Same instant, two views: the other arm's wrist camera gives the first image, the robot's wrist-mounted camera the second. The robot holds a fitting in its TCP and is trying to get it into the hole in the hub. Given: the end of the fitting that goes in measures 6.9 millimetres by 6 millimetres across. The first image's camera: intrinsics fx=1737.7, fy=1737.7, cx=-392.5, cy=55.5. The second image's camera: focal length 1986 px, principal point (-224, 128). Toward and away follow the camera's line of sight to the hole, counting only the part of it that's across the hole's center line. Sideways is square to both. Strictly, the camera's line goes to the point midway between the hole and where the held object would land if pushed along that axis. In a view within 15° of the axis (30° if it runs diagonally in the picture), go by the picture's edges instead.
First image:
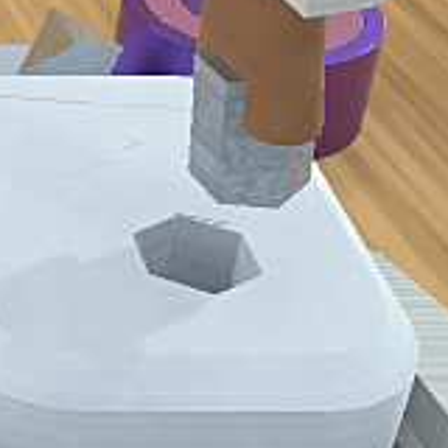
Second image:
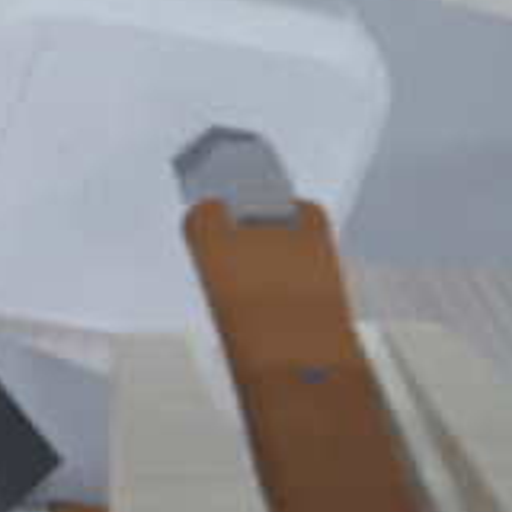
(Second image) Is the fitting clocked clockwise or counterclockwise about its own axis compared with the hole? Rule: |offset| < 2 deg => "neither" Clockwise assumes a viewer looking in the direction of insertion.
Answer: counterclockwise
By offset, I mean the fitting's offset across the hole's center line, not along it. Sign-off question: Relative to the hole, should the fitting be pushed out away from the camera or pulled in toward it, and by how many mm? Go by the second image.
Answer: Out away from the camera, 2.5 mm
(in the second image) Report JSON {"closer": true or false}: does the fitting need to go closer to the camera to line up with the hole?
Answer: {"closer": false}
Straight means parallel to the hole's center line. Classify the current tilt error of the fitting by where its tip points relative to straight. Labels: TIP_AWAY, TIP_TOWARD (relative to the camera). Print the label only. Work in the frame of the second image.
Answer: TIP_TOWARD
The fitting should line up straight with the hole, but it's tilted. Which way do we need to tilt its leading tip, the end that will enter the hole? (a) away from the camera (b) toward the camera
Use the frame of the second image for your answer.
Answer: a
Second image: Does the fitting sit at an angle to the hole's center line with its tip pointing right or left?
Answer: right
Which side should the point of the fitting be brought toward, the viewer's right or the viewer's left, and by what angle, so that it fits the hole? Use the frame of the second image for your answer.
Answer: The viewer's left, 5.2°
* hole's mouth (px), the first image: (196, 253)
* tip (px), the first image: (248, 179)
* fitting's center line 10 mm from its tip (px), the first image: (261, 33)
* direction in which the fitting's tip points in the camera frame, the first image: [0.11, 0.86, 0.50]
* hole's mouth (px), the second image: (223, 169)
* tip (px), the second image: (239, 174)
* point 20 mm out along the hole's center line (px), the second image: (297, 333)
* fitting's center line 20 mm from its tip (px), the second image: (298, 372)
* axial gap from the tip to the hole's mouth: 4.9 mm
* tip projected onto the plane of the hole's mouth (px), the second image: (222, 138)
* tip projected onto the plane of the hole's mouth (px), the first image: (232, 244)
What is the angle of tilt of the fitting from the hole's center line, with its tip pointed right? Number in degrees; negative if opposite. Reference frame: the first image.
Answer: 6.4
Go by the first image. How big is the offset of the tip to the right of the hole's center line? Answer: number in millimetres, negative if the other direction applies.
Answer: 1.9
